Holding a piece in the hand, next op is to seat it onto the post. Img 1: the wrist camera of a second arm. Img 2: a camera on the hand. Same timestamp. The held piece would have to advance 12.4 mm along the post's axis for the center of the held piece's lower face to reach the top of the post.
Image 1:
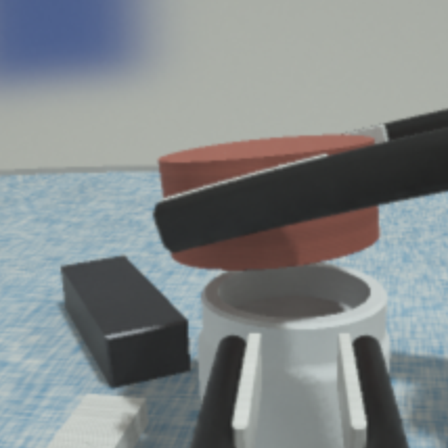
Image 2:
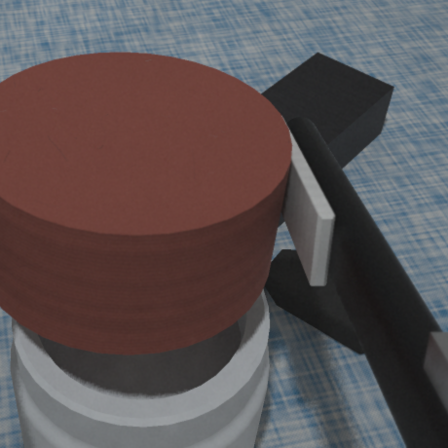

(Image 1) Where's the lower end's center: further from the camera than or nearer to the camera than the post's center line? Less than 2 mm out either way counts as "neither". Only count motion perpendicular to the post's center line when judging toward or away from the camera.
neither
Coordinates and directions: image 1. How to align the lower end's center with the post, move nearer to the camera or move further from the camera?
Further
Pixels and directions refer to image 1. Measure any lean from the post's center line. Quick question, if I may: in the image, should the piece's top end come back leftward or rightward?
It should come back 5.2° rightward.
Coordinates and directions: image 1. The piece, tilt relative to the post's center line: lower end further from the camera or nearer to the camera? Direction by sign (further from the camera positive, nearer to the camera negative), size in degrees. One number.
-3.9
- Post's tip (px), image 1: [294, 288]
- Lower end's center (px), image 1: [274, 242]
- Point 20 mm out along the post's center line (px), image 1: [294, 210]
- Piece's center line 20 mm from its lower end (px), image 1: [267, 159]
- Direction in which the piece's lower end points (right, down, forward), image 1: [0.08, 0.92, 0.39]
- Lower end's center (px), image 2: [123, 241]
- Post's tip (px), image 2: [140, 304]
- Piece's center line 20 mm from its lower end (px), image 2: [127, 144]
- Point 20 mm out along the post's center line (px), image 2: [142, 227]
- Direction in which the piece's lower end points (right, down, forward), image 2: [-0.03, 0.82, 0.58]
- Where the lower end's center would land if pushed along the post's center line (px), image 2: [124, 286]
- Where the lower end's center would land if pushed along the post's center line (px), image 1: [275, 290]
